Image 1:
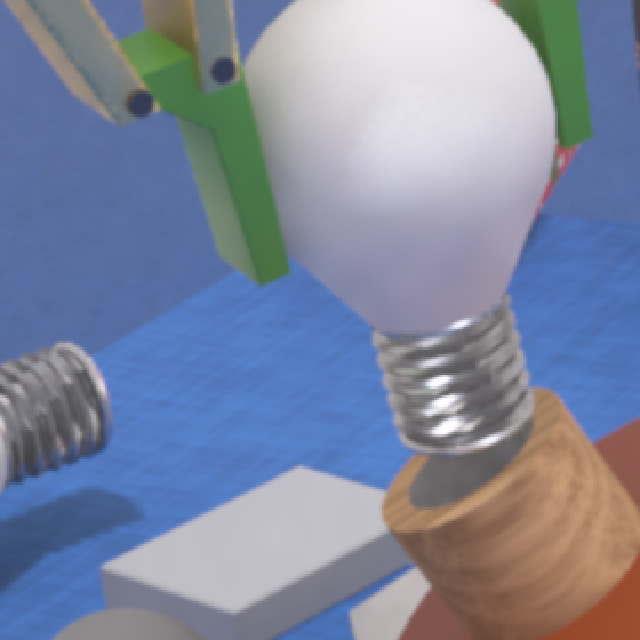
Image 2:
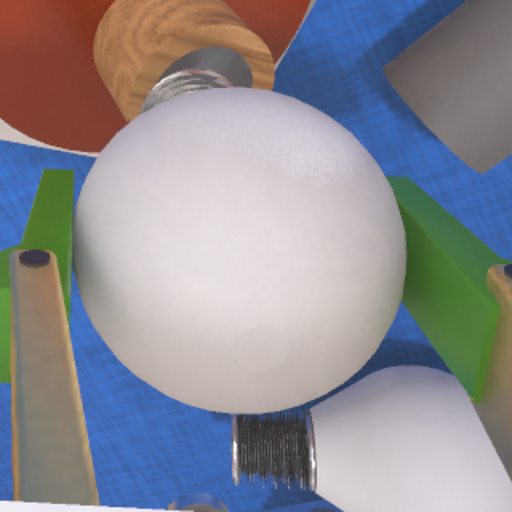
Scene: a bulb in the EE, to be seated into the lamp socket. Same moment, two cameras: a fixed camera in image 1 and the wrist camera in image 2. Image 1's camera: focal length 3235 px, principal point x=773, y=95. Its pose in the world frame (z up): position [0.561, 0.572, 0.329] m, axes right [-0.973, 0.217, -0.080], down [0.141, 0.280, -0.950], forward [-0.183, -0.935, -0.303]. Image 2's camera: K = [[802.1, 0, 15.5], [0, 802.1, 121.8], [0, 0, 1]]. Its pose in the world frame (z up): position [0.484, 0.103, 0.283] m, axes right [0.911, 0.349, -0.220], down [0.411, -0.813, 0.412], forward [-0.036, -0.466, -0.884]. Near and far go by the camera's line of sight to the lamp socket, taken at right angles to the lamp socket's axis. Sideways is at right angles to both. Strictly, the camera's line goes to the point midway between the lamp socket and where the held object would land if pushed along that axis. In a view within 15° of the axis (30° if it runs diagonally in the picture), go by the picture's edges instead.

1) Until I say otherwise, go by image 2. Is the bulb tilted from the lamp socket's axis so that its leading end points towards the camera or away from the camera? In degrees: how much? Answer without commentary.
away, 19°
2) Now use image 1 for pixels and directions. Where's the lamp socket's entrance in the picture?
x=470, y=458
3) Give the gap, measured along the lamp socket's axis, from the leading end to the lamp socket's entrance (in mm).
4.2 mm
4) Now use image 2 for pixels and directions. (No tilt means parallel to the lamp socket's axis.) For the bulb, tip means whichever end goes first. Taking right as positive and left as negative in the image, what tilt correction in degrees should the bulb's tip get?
-7°
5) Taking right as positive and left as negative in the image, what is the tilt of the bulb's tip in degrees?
7°
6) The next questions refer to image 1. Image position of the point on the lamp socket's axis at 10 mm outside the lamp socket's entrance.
x=440, y=417
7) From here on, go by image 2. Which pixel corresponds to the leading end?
x=191, y=115
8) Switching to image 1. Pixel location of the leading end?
x=467, y=423
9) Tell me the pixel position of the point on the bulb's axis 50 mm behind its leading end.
x=405, y=177
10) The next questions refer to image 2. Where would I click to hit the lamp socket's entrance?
x=201, y=94
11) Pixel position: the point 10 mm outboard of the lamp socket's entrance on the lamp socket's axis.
x=218, y=116
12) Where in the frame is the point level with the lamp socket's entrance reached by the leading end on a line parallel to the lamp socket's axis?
x=185, y=106
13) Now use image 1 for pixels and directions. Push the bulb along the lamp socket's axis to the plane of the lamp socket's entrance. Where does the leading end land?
x=480, y=441
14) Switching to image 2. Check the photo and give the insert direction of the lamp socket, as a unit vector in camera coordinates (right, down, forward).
[-0.21, -0.55, 0.80]
